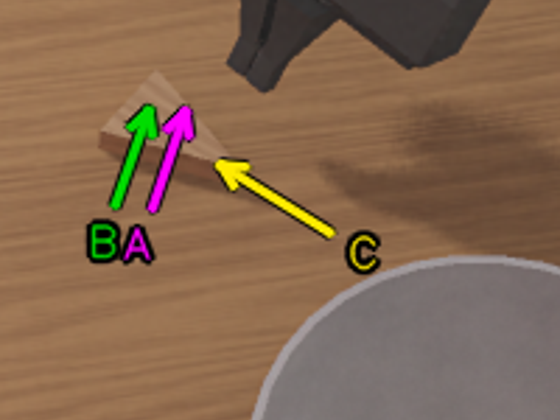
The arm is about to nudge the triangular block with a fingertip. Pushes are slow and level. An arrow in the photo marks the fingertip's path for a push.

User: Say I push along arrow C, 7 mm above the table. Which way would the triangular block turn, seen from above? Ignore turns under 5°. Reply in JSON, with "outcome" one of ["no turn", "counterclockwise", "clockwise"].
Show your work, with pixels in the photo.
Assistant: The push goes from (330, 232) to (220, 164).
In the photo, it goes mostly left.
The center of mass is at (164, 131).
The push's line passes through the center of mass.
Pushing left, through the center of mass, slides it with almost no turn.
Answer: {"outcome": "no turn"}
